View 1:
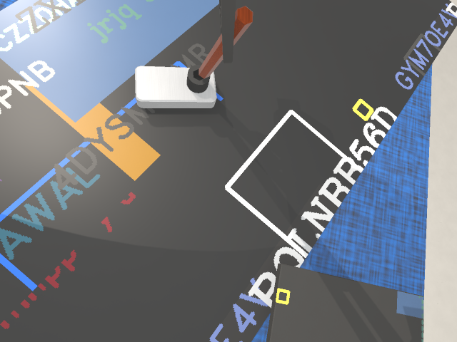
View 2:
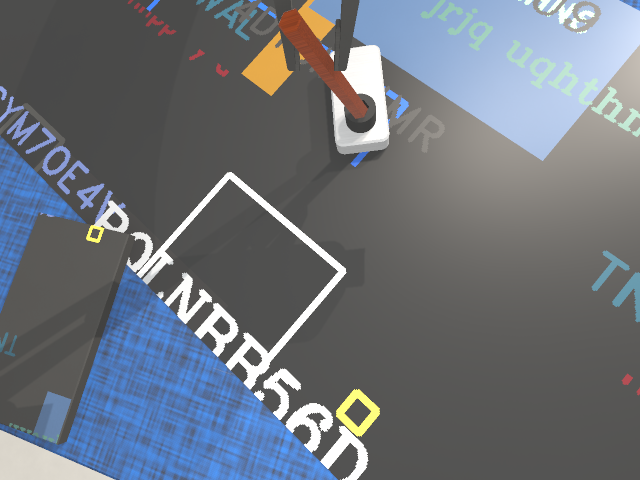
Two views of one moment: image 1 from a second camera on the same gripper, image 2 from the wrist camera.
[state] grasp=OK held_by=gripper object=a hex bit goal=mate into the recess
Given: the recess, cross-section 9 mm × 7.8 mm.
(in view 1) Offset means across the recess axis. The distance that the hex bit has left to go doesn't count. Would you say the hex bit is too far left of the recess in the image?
No
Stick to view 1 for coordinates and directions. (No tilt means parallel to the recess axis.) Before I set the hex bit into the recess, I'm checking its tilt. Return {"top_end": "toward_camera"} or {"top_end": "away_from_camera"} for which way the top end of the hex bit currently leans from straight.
{"top_end": "toward_camera"}
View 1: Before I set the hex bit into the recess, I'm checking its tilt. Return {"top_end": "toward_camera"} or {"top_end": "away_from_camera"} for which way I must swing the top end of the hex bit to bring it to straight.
{"top_end": "away_from_camera"}
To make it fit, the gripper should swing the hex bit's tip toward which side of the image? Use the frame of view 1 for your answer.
Right
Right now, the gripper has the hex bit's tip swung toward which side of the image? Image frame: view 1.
Left
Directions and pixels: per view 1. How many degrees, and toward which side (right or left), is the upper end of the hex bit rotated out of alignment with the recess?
9.1° to the right
